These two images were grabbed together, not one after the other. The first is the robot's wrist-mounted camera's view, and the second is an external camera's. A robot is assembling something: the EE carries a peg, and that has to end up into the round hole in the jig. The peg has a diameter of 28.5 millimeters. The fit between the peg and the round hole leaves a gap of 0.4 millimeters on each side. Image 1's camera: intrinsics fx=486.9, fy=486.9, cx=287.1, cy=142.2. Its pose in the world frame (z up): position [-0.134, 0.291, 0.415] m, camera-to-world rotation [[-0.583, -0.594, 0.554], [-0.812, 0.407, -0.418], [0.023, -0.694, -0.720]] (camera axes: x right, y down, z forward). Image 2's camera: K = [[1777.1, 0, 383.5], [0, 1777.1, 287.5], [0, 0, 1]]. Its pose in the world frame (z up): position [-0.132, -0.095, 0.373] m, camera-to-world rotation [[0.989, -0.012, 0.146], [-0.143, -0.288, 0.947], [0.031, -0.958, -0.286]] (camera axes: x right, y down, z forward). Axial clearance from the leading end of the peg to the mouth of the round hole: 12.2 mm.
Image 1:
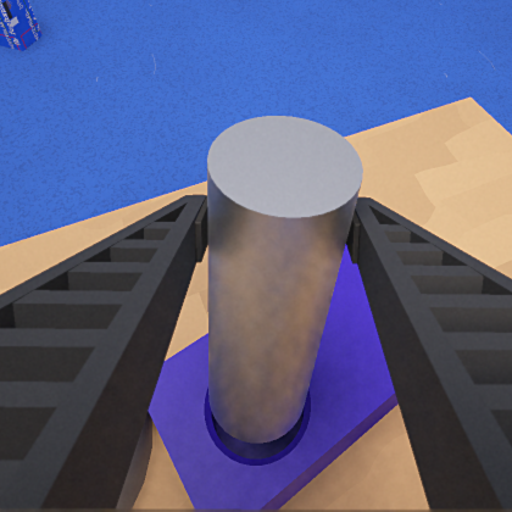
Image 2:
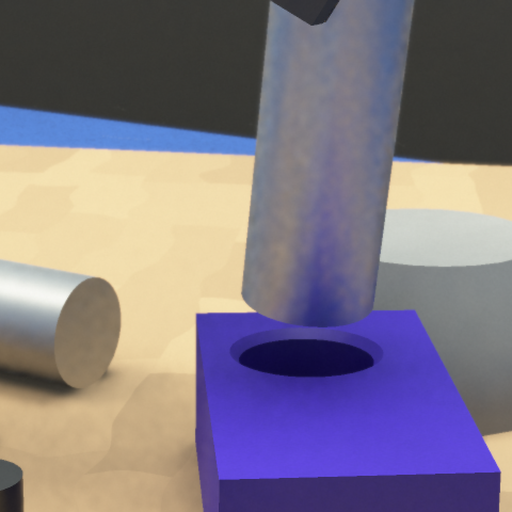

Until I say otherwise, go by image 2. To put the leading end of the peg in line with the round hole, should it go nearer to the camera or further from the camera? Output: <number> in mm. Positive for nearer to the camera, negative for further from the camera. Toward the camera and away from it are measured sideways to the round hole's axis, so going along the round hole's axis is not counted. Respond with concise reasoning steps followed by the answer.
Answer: Image 2: leading end at [307, 297], round hole at [306, 351]
Image 1: leading end at [257, 390], round hole at [257, 403]
Let g be the gap along the axis, d the offset away from image 2's camera, and s the offset to the right in image 2
s ≈ 0.0 mm
In image 2 it looks 11.5 mm out along the axis: 0.95 g + 0.32 d = 11.5
In image 1 it looks 0.2 mm across the axis (right is positive): -0.92 d - 0.39 s = 0.2
Solving: g = 12.2 mm, d = -0.2 mm
=> -0.2
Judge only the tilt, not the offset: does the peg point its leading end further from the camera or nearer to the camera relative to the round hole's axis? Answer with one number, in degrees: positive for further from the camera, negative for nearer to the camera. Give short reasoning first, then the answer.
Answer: If it were straight, the peg would be seen about 73° from end-on
It's seen about 65° from end-on
Its top leans 73 - 65 = 8° nearer to the camera, so its leading end points further from the camera
=> +8
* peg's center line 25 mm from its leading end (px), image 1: [263, 344]
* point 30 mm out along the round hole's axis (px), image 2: [309, 217]
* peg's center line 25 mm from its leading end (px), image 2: [320, 189]
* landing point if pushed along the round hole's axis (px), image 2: [306, 351]
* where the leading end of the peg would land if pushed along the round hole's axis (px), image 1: [258, 402]
